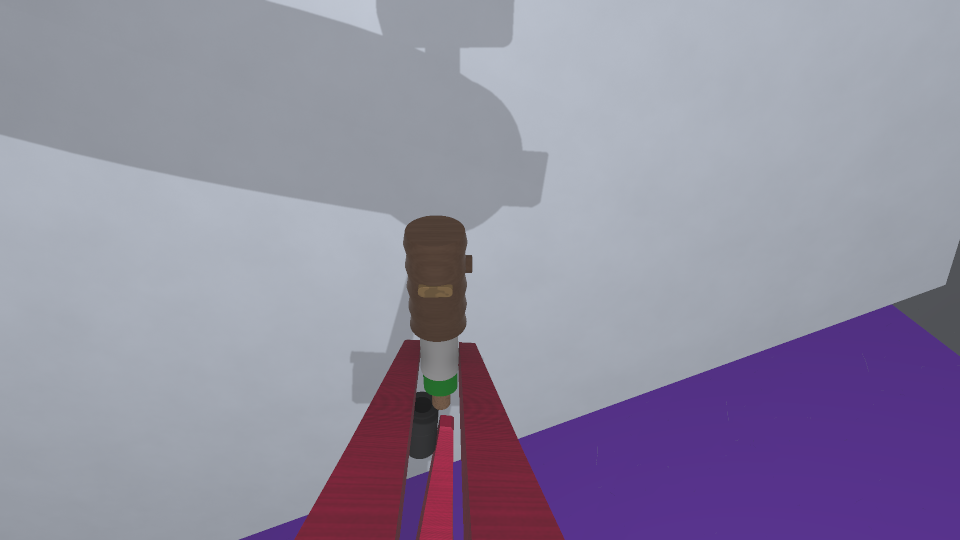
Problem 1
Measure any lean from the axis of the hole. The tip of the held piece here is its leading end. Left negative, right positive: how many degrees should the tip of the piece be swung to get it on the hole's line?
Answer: -4°

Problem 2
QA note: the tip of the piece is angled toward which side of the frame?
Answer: Right

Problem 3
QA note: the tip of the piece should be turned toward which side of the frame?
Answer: Left

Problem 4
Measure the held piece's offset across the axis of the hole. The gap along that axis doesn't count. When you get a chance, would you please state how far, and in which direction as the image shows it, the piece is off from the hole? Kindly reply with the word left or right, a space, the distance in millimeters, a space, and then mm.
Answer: right 6.6 mm

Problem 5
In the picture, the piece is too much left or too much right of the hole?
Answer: Too much right

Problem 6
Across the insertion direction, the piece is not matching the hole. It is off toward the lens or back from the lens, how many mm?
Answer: Toward the lens, 0.8 mm.

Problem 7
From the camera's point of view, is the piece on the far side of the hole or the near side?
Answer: The near side
